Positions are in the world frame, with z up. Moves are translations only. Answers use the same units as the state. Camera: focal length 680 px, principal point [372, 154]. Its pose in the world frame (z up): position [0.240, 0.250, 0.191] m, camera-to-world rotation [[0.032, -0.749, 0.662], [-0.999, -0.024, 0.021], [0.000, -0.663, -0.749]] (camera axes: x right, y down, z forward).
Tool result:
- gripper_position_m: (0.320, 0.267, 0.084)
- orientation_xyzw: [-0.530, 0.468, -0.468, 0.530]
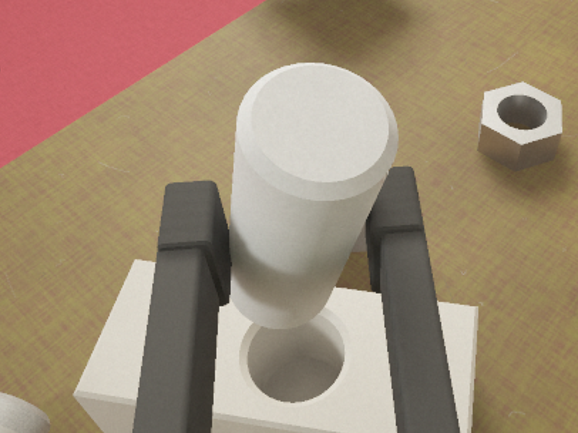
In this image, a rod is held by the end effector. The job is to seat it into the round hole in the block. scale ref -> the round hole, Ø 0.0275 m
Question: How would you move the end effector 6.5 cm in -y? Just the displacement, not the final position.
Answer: (0.000, -0.065, 0.000)
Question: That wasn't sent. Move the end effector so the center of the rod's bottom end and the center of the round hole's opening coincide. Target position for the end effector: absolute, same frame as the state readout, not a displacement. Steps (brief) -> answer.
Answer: Now at (0.320, 0.267, 0.084)
Move by (0.001, 0.000, -0.040)
x: 0.320 + 0.001 = 0.321
y: 0.267 + 0.000 = 0.267
z: 0.084 - 0.040 = 0.044
So: (0.321, 0.267, 0.044)
